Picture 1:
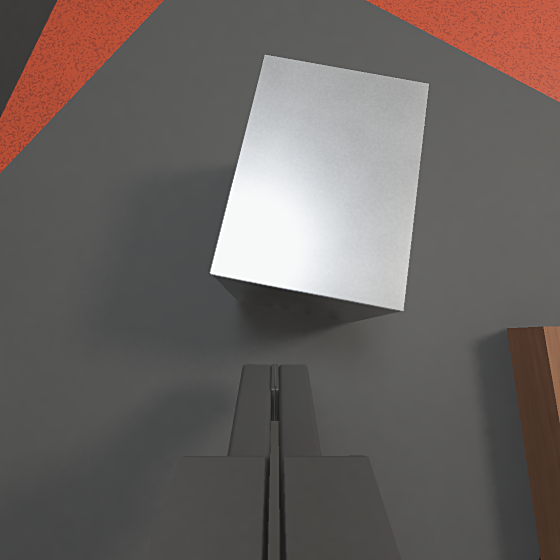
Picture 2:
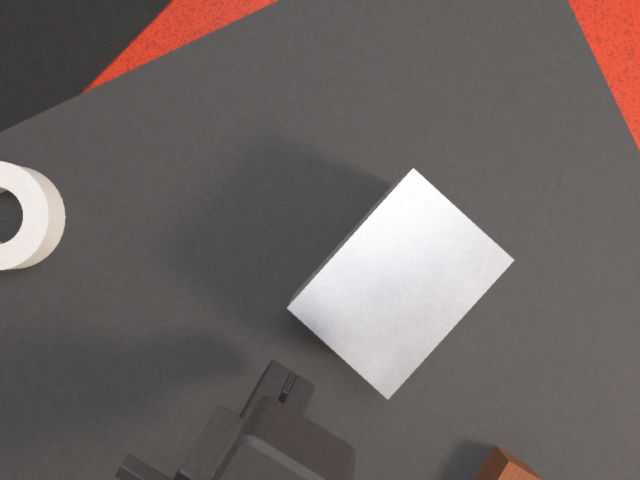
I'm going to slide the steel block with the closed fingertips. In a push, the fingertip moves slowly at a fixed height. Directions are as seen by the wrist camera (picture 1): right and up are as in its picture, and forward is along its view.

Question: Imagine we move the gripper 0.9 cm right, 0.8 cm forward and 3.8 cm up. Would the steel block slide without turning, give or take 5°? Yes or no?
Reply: Yes

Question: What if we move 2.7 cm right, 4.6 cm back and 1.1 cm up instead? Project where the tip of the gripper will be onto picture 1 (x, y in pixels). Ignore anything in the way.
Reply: (379, 394)

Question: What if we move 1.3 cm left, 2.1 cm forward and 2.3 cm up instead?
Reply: (249, 315)
